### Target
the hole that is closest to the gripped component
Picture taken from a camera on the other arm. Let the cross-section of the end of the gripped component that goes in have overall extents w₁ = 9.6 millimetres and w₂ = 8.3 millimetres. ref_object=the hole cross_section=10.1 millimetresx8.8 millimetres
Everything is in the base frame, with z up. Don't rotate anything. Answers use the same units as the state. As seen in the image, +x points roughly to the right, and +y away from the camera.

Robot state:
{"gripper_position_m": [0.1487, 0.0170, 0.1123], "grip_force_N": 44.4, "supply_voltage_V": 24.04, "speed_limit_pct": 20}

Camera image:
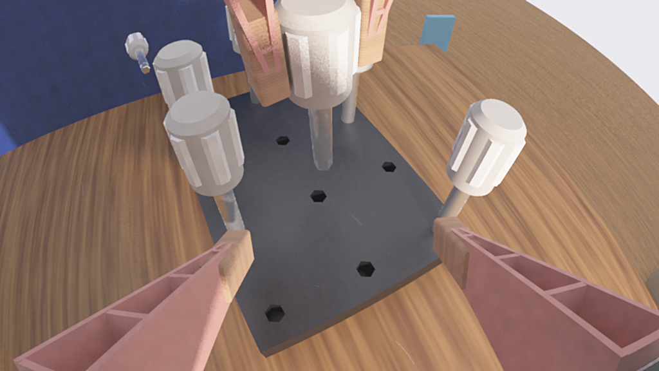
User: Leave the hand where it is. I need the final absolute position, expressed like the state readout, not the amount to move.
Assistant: [0.1487, 0.0170, 0.1123]
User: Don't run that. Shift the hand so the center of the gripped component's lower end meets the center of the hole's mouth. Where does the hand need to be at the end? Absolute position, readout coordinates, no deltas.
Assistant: [0.1465, 0.0159, 0.0852]
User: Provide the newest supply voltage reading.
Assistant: 24.04 V
